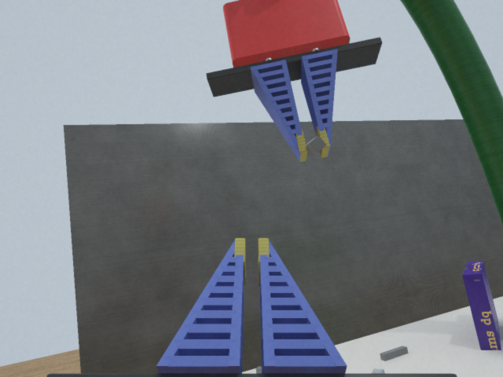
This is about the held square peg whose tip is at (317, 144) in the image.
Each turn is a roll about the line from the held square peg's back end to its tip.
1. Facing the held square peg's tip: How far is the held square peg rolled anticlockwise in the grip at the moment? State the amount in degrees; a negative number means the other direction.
31
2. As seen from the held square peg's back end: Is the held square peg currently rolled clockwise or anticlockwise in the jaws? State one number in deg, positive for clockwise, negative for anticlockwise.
31
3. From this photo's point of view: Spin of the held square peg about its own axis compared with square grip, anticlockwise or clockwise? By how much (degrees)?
Anticlockwise, 31 degrees
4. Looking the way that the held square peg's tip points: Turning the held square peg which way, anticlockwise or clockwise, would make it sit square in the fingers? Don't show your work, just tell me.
Anticlockwise
